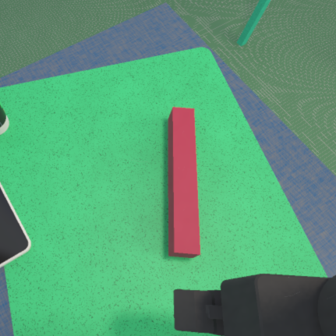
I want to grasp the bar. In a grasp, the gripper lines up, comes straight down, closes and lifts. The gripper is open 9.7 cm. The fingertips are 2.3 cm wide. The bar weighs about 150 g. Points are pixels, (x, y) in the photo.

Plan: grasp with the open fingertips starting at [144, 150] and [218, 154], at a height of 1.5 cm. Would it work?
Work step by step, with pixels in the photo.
Way in: clear.
The fingers overlap it by 1.6 cm from their tips.
Width at the pads: 2.9 cm
Once gripped, the pads press on it head-on.
Weight: about 150 g
Center of mass: [182, 178], 3.6 cm horizontally from the middle of where it's gripped
The pads can hold that.
Answer: Yes
